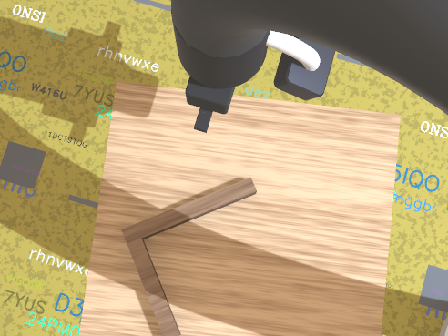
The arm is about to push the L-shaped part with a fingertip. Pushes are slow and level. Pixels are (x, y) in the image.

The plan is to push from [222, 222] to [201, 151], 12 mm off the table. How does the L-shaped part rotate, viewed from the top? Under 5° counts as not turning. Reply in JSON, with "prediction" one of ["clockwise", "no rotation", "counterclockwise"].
{"prediction": "counterclockwise"}
